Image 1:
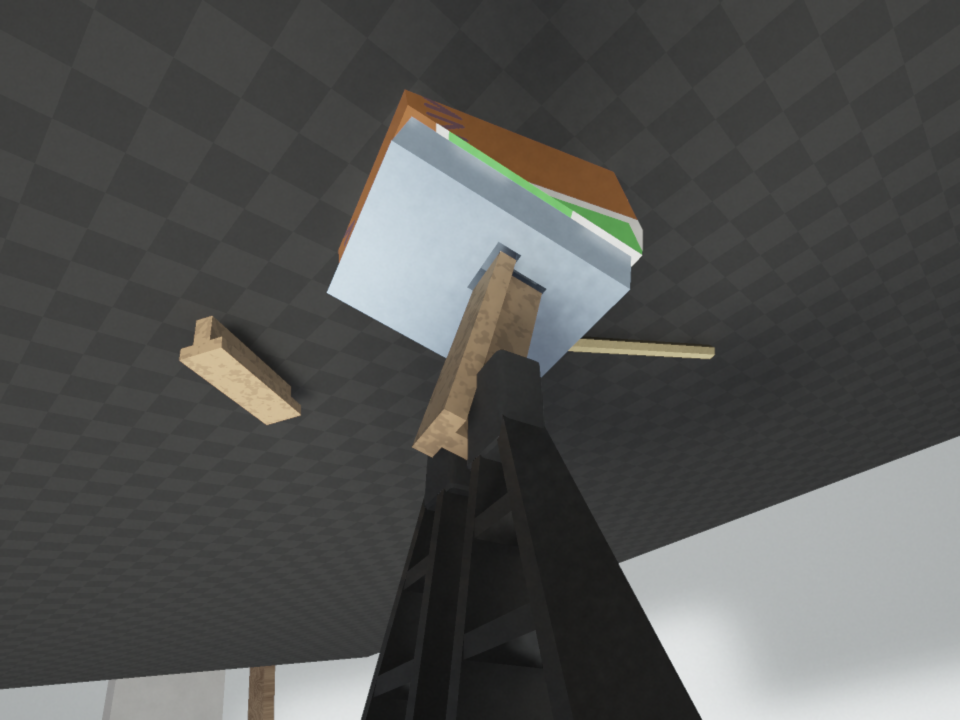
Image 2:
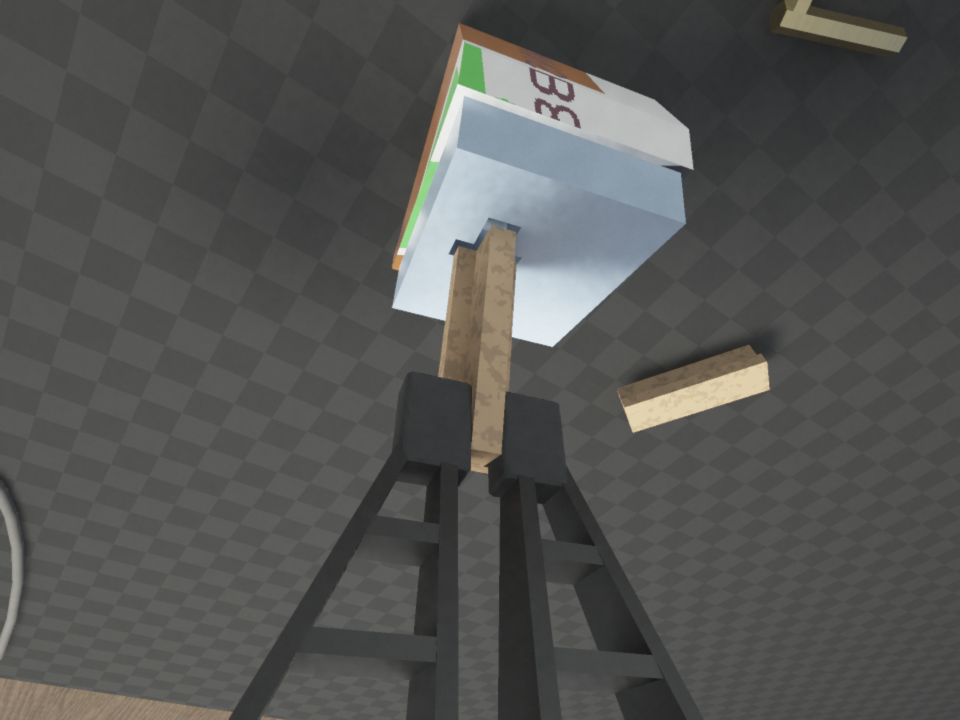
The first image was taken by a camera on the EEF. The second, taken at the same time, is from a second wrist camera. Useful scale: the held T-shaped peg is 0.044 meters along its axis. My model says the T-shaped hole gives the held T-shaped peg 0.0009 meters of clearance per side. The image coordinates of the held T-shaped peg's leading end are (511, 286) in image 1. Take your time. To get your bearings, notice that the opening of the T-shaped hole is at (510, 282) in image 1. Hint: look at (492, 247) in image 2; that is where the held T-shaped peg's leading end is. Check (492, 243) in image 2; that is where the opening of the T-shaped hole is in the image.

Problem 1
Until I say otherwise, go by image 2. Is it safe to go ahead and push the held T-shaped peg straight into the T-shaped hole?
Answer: Yes. It's lined up and straight, so push it straight in.
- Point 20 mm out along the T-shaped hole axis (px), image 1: (492, 342)
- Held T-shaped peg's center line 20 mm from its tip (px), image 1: (492, 347)
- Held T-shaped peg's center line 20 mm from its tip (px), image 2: (484, 334)
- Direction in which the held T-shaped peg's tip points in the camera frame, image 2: [0.08, -0.90, 0.43]
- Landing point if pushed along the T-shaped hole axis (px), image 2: (492, 242)
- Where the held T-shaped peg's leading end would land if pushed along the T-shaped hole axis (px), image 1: (512, 283)

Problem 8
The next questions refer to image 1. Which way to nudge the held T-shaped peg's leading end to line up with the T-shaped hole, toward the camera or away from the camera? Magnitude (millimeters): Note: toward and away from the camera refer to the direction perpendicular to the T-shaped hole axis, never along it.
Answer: 0.1 mm toward
